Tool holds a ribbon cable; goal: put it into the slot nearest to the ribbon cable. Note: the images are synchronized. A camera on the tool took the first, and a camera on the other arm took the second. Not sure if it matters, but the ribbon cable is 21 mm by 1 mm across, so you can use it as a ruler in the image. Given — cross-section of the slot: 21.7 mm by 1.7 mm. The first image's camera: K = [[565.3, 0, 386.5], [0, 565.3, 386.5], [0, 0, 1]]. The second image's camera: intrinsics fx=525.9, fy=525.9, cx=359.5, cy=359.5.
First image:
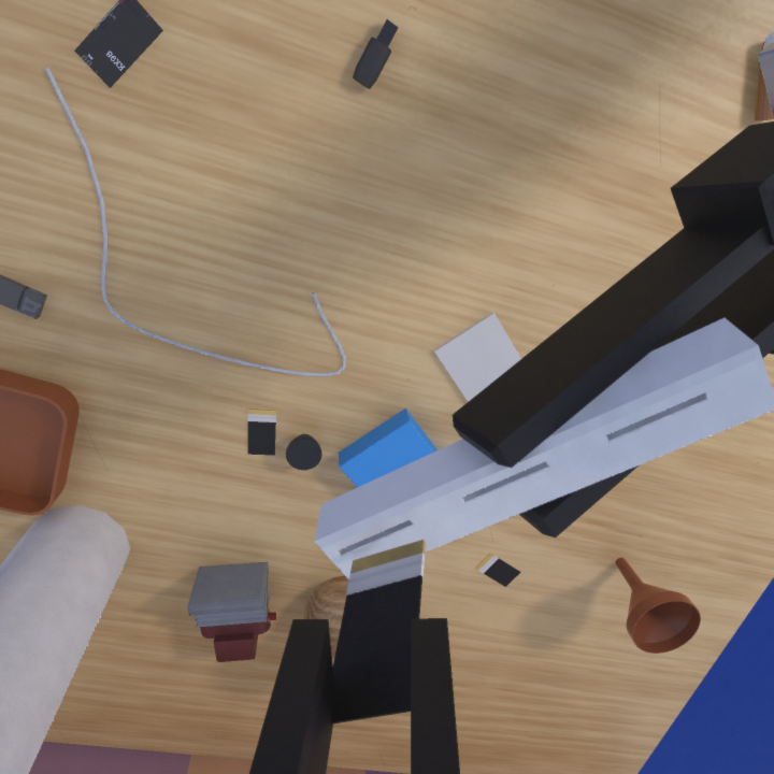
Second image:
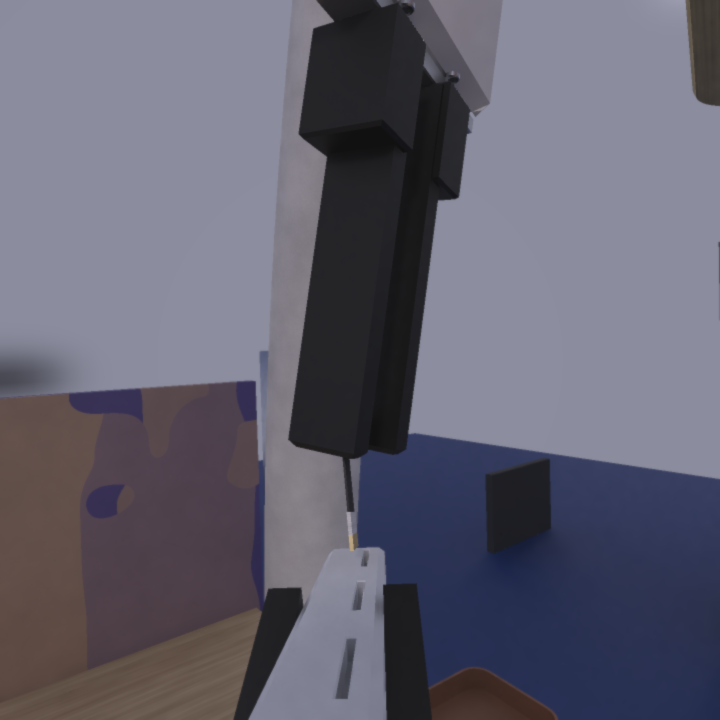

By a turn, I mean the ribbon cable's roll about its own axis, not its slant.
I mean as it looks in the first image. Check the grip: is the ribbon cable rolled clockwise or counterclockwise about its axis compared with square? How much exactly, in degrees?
29.0° counterclockwise
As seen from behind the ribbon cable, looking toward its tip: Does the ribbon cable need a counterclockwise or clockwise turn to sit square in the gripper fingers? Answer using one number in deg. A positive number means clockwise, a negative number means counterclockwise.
29.0
